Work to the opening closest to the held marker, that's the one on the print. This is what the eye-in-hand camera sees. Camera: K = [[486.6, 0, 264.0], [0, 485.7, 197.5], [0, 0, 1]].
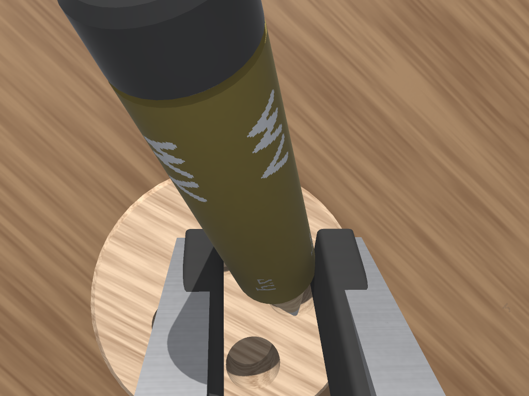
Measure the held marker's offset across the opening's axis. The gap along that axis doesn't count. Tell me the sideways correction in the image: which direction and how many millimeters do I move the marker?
Right, 3.6 mm

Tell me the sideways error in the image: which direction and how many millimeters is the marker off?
Left, 3.6 mm

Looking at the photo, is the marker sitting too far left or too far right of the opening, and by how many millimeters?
Too far left, 3.6 mm

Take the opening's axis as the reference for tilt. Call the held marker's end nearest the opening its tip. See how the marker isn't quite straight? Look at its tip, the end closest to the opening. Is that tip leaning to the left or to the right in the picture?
Right

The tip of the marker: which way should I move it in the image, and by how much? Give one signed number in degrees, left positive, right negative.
14°

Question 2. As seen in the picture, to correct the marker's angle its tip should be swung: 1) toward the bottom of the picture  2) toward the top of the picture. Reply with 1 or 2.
2

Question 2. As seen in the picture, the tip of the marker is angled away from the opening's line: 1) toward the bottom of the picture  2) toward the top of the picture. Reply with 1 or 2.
1

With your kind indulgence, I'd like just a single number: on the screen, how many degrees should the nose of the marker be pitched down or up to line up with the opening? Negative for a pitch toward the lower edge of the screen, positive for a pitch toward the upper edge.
+30°
